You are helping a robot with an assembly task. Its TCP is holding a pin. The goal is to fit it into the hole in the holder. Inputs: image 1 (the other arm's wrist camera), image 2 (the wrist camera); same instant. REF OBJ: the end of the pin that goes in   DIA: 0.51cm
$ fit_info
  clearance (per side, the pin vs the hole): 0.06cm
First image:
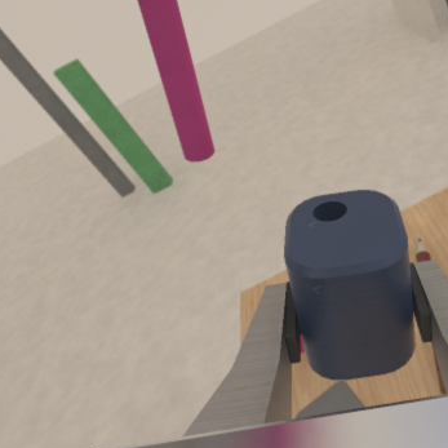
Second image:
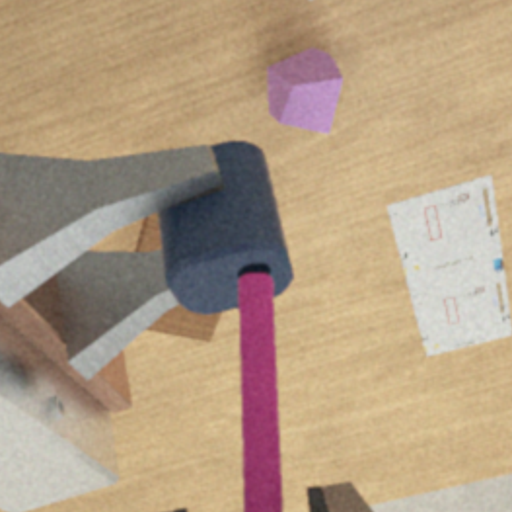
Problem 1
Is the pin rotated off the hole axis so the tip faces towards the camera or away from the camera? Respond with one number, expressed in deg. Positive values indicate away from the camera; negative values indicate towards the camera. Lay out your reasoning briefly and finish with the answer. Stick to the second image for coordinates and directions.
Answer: If it were straight, the pin would be seen about 59° from end-on
It's seen about 63° from end-on
Its rear end leans 63 - 59 = 4° away from the camera, so its tip points towards the camera
=> -4

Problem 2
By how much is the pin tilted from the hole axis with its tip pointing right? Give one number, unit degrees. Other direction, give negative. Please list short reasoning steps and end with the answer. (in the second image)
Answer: Tip at [255, 281]
30 mm back along its center line: [262, 487]
If it were straight, that would be at [295, 478]
The difference has a component of 34.1 px left
At about 7.74 px/mm, that's 34.1 / 7.74 = 4.4 mm
Its rear end leans asin(4.4 / 30) = 8° that way, so its tip points right
=> +8

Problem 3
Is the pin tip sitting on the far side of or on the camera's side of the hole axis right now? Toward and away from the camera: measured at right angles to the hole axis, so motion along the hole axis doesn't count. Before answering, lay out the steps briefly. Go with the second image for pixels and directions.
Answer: The second image: tip at [255, 281], hole at [254, 272]
The first image: tip at [199, 153], hole at [329, 211]
Let g be the gap along the axis, d the offset away from the second image's camera, and s the offset to the right in the second image
s ≈ -0.1 mm
In the second image it looks 1.3 mm out along the axis: 0.85 g + 0.53 d = 1.3
In the first image it looks -20.4 mm across the axis (right is positive): 0.99 d + 0.13 s = -20.4
Solving: g = 14.4 mm, d = -20.6 mm
=> Camera's side
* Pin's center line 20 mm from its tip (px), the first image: [169, 43]
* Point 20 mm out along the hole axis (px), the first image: [313, 110]
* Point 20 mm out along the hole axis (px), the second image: [274, 371]
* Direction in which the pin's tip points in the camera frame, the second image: [-0.03, -0.91, 0.41]
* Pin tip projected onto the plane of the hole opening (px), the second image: [240, 204]
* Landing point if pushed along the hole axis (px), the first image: [219, 221]

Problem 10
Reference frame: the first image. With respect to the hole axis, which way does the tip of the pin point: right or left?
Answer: Left

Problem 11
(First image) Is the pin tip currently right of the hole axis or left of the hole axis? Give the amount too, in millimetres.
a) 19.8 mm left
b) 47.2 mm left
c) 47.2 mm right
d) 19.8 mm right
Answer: a

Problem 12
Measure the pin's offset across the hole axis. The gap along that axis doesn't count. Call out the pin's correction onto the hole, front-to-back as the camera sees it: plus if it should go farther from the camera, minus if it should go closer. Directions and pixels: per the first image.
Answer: -5.4 mm
